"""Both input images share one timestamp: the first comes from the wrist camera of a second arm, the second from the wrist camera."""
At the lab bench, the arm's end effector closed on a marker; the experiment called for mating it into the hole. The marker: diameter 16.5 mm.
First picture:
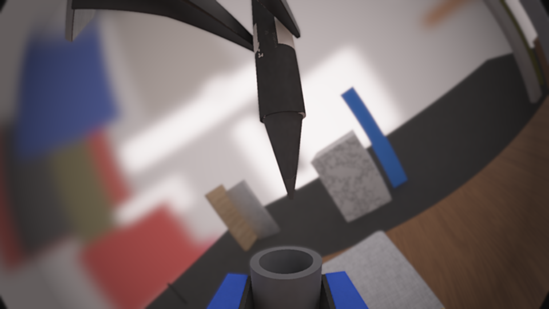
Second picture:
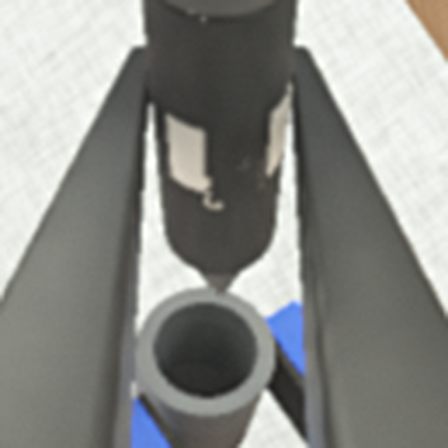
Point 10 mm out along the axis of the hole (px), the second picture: [209, 331]
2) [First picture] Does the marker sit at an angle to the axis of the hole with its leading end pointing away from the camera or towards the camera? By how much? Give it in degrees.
Towards, 2°
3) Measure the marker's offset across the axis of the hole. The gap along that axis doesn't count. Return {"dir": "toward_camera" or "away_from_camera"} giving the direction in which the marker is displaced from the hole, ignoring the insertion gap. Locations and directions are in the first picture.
{"dir": "away_from_camera"}
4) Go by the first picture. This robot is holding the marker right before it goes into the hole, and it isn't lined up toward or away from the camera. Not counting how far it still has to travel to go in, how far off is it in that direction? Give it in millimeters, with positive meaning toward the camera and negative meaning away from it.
-1.8 mm
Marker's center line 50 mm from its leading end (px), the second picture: [219, 149]
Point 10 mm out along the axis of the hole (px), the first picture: [285, 234]
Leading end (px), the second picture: [219, 292]
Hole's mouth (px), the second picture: [205, 349]
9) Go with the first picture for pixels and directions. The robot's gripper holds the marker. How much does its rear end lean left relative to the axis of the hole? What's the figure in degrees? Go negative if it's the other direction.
4
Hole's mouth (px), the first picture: [286, 260]
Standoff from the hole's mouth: 21.7 mm
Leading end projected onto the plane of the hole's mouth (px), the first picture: [292, 257]
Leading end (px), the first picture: [291, 199]
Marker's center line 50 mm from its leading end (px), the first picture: [276, 64]
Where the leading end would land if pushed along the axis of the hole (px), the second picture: [210, 335]
